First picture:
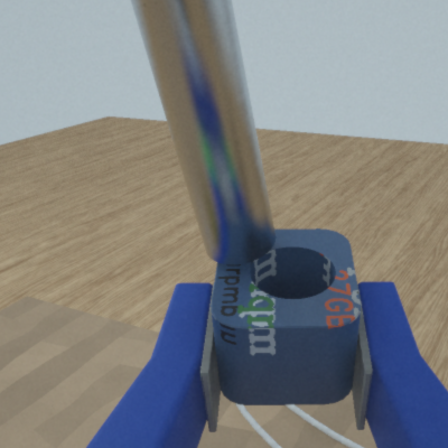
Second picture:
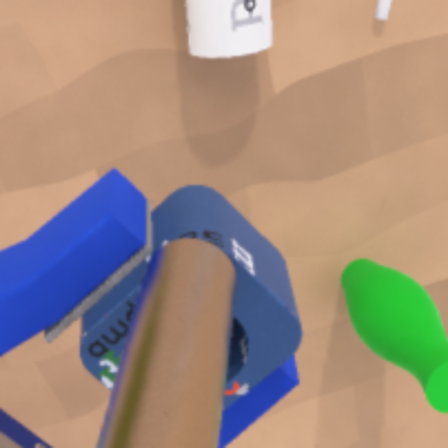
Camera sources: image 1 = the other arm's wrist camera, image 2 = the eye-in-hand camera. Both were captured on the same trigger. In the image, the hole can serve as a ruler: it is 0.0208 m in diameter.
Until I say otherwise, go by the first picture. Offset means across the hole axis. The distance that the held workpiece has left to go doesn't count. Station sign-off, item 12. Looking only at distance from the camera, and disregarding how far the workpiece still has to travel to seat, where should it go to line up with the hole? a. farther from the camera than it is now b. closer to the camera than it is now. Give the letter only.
b
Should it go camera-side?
Yes.
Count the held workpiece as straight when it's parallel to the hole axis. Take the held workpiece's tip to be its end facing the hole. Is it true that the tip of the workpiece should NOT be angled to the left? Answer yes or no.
no
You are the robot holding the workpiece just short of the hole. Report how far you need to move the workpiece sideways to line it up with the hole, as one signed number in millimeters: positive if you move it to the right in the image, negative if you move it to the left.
+12.7 mm
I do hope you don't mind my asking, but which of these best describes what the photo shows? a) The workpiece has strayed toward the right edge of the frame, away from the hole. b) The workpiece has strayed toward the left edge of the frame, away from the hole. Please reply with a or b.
b
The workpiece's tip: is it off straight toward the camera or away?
Away, by 3°.
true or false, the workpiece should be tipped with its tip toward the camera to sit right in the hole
true
